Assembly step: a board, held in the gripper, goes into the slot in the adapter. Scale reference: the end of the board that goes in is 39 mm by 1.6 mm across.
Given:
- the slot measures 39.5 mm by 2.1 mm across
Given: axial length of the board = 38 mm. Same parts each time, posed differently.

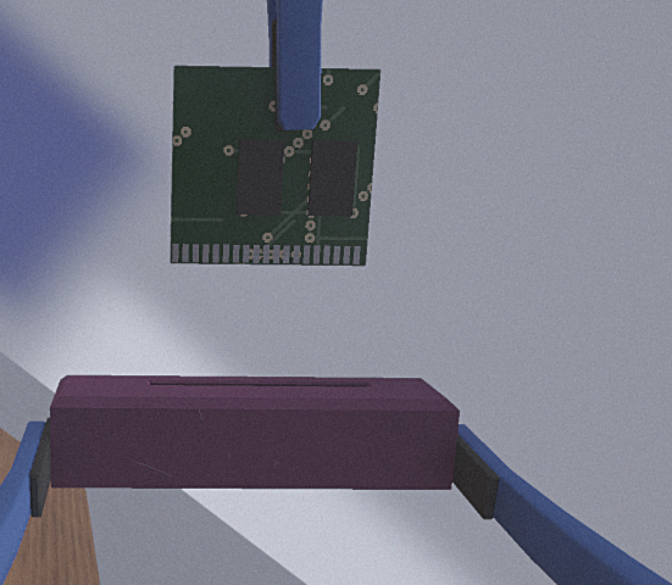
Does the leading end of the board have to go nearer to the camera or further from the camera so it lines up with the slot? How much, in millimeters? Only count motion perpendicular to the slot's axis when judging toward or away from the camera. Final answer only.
17.3 mm nearer
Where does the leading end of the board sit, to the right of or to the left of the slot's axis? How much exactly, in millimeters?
0.5 mm right
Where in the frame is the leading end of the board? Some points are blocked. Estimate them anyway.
(267, 264)
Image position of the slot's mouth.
(259, 383)
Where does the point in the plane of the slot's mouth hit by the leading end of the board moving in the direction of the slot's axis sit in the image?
(263, 356)

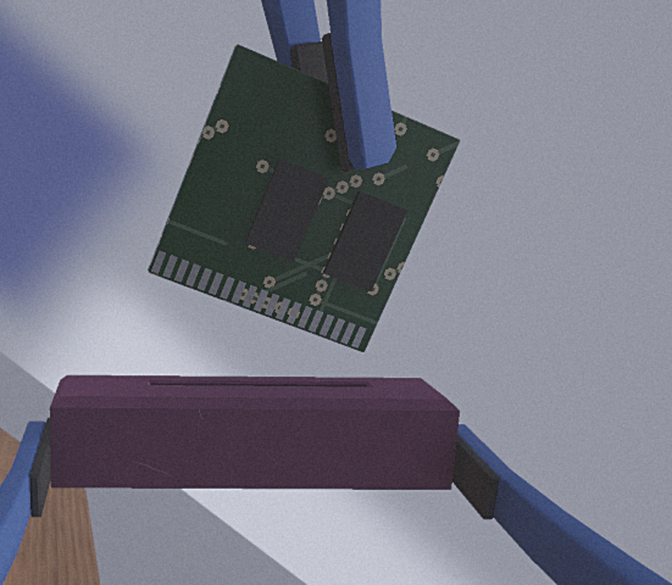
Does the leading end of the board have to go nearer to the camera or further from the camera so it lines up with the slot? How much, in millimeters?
7.8 mm further
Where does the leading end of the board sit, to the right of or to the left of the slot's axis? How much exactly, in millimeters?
0.9 mm left
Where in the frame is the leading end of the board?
(257, 312)
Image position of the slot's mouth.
(259, 383)
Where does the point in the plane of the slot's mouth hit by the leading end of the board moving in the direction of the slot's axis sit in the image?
(253, 397)

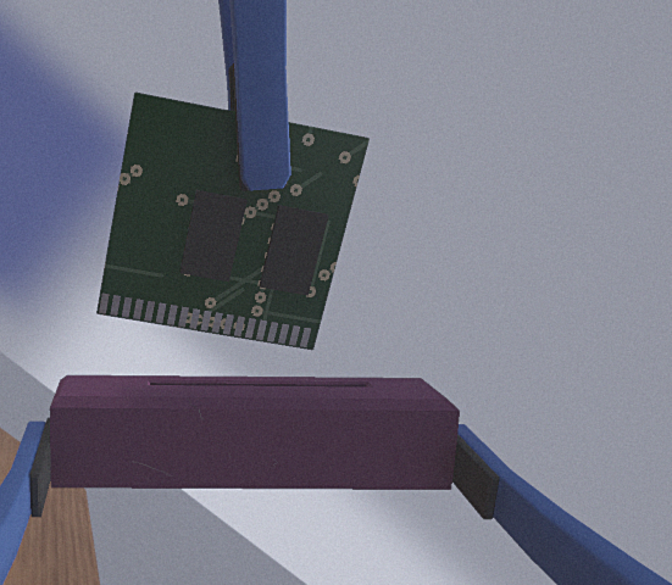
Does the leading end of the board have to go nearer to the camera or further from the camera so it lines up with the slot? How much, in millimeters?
2.0 mm further
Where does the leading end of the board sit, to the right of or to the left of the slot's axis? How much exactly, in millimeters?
9.9 mm left
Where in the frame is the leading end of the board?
(205, 331)
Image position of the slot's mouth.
(259, 383)
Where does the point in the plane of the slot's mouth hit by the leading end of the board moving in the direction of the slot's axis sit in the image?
(204, 383)

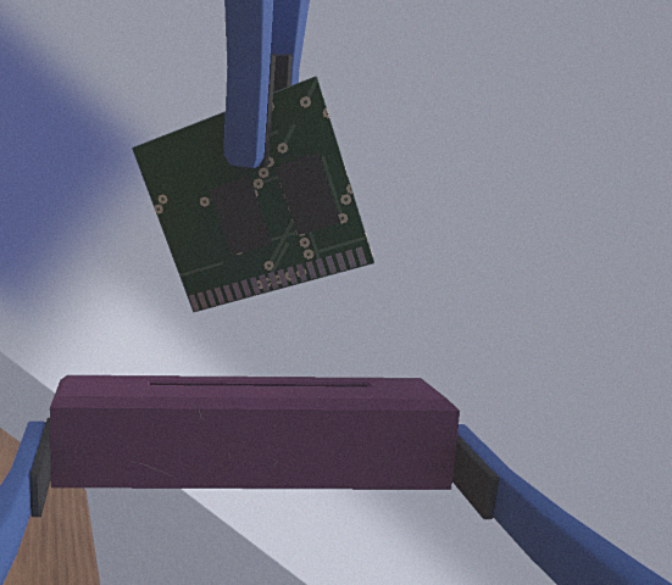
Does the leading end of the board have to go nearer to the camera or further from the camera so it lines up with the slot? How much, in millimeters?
22.2 mm nearer
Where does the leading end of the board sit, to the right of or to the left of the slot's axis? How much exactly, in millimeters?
3.0 mm right
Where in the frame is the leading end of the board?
(279, 288)
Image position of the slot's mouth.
(259, 383)
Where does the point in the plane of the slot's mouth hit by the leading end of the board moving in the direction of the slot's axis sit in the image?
(276, 350)

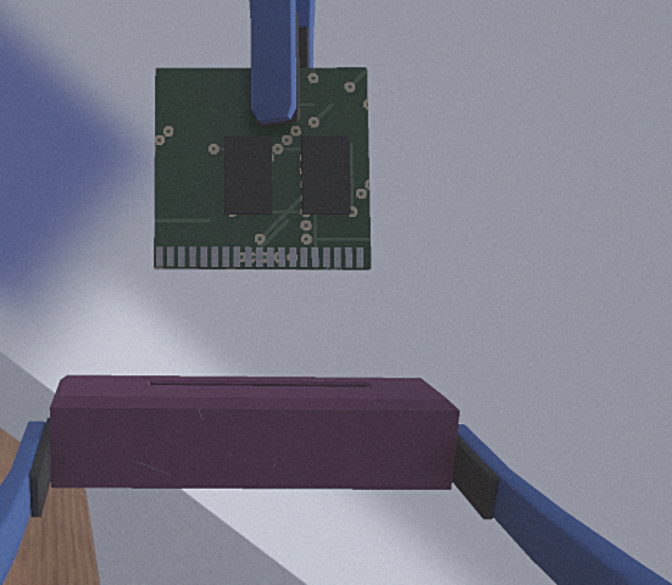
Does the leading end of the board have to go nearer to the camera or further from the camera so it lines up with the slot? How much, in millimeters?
4.4 mm nearer
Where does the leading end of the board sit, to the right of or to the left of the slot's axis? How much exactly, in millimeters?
0.6 mm left
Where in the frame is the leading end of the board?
(261, 269)
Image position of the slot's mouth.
(259, 383)
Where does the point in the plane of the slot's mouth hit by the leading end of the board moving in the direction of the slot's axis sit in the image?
(256, 375)

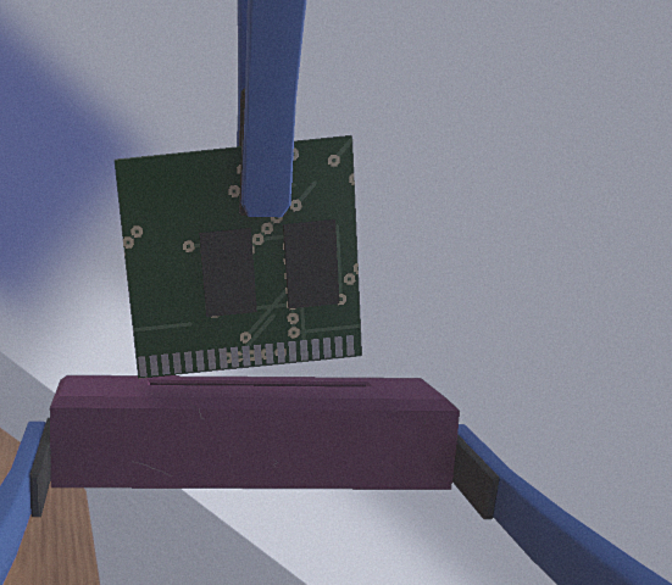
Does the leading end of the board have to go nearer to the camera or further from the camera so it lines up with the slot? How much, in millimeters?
3.7 mm further
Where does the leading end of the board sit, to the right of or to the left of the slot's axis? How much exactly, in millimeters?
1.9 mm left
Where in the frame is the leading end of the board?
(249, 366)
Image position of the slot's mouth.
(259, 383)
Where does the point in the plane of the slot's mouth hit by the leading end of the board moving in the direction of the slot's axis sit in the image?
(248, 389)
